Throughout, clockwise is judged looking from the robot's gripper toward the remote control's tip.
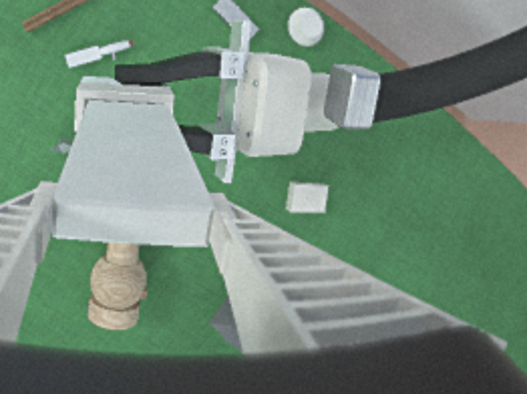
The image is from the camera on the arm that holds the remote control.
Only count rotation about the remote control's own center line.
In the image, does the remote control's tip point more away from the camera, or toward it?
Away
